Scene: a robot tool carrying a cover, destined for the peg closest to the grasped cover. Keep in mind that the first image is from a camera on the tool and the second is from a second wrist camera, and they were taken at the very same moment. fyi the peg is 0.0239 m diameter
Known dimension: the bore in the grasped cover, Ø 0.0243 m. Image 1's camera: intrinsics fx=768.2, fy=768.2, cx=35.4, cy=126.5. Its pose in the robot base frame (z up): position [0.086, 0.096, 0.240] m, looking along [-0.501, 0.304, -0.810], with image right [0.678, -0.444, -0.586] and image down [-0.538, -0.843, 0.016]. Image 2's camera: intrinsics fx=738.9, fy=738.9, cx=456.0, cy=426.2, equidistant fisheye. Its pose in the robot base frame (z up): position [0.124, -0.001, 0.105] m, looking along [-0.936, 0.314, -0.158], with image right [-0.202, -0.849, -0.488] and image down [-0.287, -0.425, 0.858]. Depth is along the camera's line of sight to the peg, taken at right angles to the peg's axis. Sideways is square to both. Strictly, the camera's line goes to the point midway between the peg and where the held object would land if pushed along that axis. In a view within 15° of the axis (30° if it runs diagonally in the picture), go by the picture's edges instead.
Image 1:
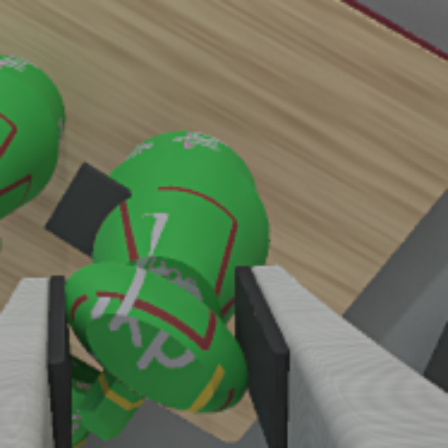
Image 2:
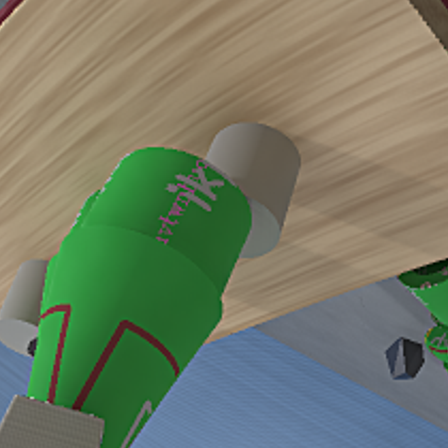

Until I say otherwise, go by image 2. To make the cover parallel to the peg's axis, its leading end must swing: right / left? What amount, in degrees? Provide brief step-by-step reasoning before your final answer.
Leading end at (181, 201)
50 mm back along its center line: (91, 391)
If it were straight, that would be at (113, 393)
The difference has a component of 22.9 px left
At about 4.98 px/mm, that's 22.9 / 4.98 = 4.6 mm
Its back end leans asin(4.6 / 50) = 5° that way, so its leading end points right
So: left, 5 degrees

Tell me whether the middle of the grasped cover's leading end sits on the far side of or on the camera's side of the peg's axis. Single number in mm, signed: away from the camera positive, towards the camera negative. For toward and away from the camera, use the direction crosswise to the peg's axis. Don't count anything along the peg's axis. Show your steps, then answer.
Image 2: leading end at (181, 201), peg at (231, 226)
Image 1: leading end at (183, 200), peg at (162, 244)
Let g be the gap along the axis, d the offset away from image 2's camera, and s the offset to the right in image 2
s ≈ -13.2 mm
In image 2 it looks -2.0 mm out along the axis: 0.78 g + 0.63 d + 0.03 s = -2.0
In image 1 it looks 4.6 mm across the axis (right is positive): -1.0 d + 0.05 s = 4.6
Solving: g = 2.2 mm, d = -5.3 mm
So: -5.3

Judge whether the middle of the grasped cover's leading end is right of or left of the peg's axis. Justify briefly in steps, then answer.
Leading end at (181, 201), peg at (231, 226)
Gap along the axis ≈ 2.1 mm
Pushed straight on, it lands at (184, 195)
Its miss has a component of 55.3 px left
Scale that way ≈ 4.2 px/mm
Offset = 55.3 / 4.2 = 13.2 mm
So: left

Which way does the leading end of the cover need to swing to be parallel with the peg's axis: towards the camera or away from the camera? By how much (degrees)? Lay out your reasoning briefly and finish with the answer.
Leading end at (181, 201)
50 mm back along its center line: (91, 391)
If it were straight, that would be at (113, 393)
The difference has a component of 7.1 px away from the camera
At about 2.15 px/mm, that's 7.1 / 2.15 = 3.3 mm
Its back end leans asin(3.3 / 50) = 4° that way, so its leading end points towards the camera
So: away, 4 degrees
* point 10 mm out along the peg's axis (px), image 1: (160, 263)
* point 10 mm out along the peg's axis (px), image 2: (220, 258)
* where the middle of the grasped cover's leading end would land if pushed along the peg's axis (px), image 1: (183, 197)

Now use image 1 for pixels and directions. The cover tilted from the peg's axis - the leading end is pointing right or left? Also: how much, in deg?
right, 4 degrees

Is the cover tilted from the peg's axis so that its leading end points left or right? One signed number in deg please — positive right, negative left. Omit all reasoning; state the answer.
4

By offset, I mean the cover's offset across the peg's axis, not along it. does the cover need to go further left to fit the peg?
yes

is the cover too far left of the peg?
no
